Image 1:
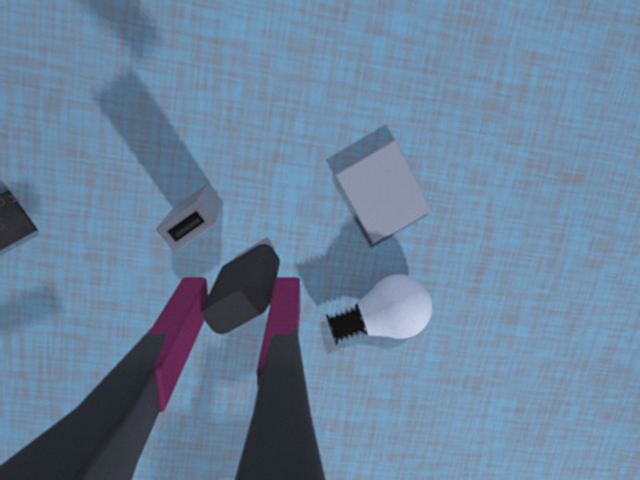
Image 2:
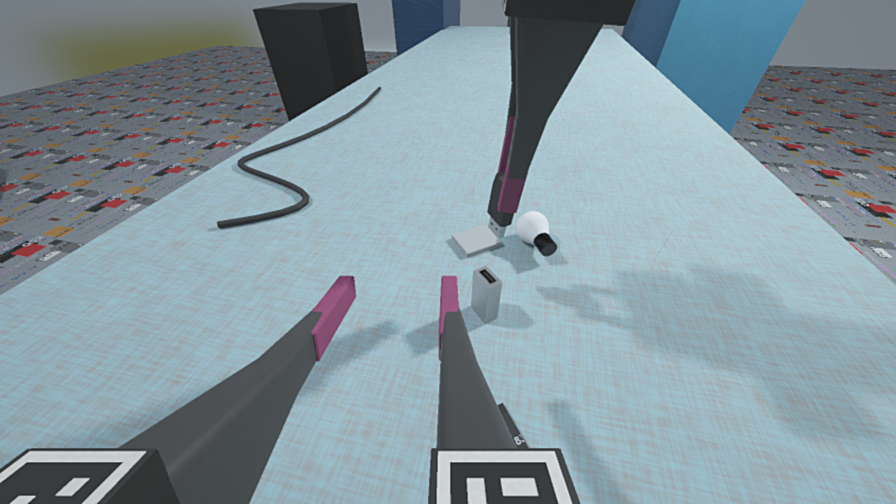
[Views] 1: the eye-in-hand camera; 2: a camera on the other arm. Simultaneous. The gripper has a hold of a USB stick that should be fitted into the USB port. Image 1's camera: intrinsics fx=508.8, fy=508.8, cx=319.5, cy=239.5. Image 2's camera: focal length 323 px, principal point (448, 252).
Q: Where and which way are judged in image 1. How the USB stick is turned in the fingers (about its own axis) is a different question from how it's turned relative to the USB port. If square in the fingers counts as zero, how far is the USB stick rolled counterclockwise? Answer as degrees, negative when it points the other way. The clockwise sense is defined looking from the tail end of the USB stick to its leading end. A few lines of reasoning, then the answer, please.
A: Across its leading end, its midline runs from (251, 245) to (259, 257)
Square in the fingers, that would run from (254, 244) to (255, 258)
So it's rolled about 31° counterclockwise
=> 31
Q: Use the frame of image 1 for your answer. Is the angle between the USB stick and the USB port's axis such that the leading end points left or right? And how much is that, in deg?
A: right, 5°
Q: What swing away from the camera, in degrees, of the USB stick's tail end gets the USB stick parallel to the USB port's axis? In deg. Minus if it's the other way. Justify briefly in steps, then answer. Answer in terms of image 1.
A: If it were straight, the USB stick would be seen about 17° from end-on
It's seen about 22° from end-on
Its tail end leans 22 - 17 = 5° away from the camera, so its leading end points toward the camera
=> -5
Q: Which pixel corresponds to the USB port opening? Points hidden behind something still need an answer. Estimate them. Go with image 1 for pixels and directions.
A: (186, 226)
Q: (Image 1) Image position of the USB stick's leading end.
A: (255, 251)
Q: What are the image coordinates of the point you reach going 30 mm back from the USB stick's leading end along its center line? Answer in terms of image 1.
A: (241, 293)
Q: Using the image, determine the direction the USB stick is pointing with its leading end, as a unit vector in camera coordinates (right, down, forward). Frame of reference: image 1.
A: [0.00, -0.33, 0.94]
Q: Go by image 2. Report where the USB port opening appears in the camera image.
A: (487, 276)
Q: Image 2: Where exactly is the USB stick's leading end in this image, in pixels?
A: (495, 231)
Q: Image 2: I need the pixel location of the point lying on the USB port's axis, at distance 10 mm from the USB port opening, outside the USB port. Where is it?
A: (488, 264)
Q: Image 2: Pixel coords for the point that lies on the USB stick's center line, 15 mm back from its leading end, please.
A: (499, 213)
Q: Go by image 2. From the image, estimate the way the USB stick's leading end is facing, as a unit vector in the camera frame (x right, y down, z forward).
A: [-0.06, 0.67, 0.74]
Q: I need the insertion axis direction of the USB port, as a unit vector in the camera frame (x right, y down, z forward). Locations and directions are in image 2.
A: [0.01, 0.75, 0.66]
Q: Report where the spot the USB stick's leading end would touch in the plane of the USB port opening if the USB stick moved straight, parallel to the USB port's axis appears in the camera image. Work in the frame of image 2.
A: (493, 251)
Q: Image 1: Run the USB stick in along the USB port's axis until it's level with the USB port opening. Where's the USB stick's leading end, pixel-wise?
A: (255, 237)
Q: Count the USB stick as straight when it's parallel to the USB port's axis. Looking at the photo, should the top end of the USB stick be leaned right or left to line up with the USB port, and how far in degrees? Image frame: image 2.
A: Left, 5°
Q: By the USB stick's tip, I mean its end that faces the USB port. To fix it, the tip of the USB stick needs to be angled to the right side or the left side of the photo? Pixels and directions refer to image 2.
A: It needs to be angled to the right side.
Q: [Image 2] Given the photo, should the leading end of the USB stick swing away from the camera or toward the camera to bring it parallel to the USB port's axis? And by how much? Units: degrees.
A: toward, 6°
